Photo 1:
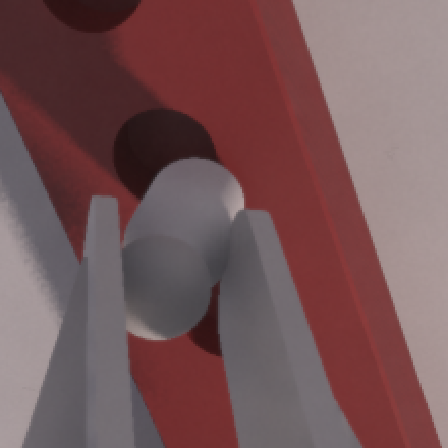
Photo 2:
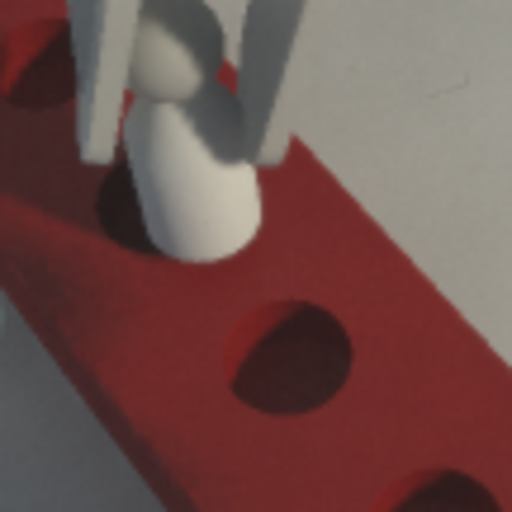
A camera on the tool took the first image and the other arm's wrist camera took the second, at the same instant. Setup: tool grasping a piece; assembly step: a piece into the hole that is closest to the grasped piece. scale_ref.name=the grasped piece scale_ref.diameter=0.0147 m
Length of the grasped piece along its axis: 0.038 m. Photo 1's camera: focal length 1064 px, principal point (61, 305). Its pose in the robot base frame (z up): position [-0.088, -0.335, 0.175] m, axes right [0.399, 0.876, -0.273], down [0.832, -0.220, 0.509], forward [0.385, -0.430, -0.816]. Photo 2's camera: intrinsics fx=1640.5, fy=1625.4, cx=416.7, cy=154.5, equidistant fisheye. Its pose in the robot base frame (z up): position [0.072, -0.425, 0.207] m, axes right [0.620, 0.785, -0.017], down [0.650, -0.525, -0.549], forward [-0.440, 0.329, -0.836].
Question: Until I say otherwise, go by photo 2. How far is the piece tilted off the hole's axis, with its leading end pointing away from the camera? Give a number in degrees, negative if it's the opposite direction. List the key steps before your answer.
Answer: Leading end at (204, 217)
30 mm back along its center line: (169, 57)
If it were straight, that would be at (170, 80)
The difference has a component of 23.5 px away from the camera
At about 6.99 px/mm, that's 23.5 / 6.99 = 3.4 mm
Its back end leans asin(3.4 / 30) = 7° that way, so its leading end points towards the camera
Answer: -7
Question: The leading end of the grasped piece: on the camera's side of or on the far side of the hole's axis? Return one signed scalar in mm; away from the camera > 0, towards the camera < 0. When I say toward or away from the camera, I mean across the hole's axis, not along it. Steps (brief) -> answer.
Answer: Photo 2: leading end at (204, 217), hole at (156, 200)
Photo 1: leading end at (196, 203), hole at (164, 158)
Let g be the gap along the axis, d the offset away from photo 2's camera, and s the offset to the right in photo 2
s ≈ 5.4 mm
In photo 2 it looks -3.8 mm out along the axis: 0.55 g + 0.84 d - 0.02 s = -3.8
In photo 1 it looks 4.0 mm out along the axis: 0.44 g - 0.82 d - 0.37 s = 4.0
Solving: g = 2.5 mm, d = -6.0 mm
Answer: -6.0
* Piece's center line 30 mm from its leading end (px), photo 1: (161, 281)
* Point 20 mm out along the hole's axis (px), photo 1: (135, 216)
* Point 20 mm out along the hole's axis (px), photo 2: (131, 113)
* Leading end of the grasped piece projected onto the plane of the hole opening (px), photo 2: (206, 227)
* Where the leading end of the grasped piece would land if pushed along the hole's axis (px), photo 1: (198, 197)
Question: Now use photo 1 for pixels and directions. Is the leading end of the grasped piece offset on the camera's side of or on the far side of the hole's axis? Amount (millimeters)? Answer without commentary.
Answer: Far side, 3.6 mm
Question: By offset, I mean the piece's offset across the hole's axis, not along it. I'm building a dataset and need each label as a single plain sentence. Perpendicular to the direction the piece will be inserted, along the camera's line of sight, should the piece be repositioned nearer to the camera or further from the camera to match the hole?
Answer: It should be repositioned nearer to the camera.
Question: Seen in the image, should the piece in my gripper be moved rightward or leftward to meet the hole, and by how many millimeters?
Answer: Leftward, 7.2 mm
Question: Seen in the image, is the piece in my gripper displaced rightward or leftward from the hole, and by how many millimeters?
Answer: Rightward, 7.2 mm
